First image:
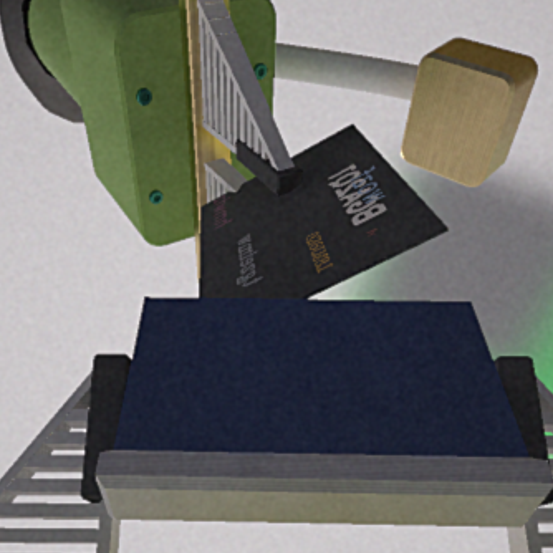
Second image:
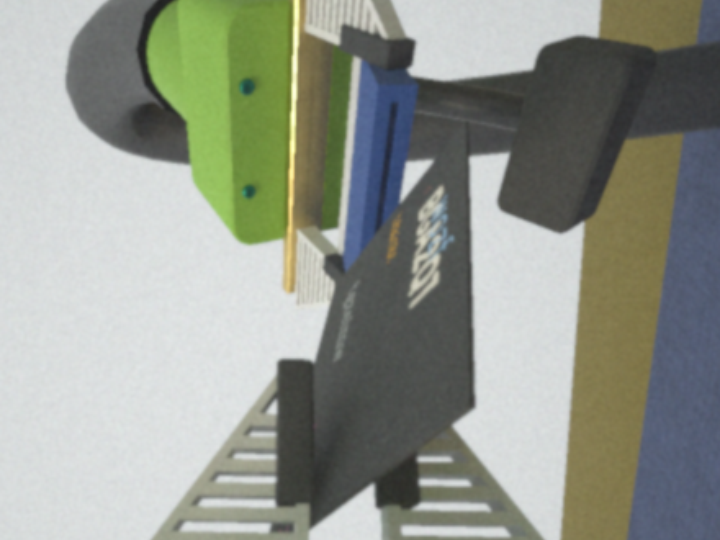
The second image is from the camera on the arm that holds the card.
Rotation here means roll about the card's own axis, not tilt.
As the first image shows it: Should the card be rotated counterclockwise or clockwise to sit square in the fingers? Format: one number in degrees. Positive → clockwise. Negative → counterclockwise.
27
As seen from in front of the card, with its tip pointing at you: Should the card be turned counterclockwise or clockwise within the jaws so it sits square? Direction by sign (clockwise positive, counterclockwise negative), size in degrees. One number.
27
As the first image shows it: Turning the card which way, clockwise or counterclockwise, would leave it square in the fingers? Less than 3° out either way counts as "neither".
clockwise
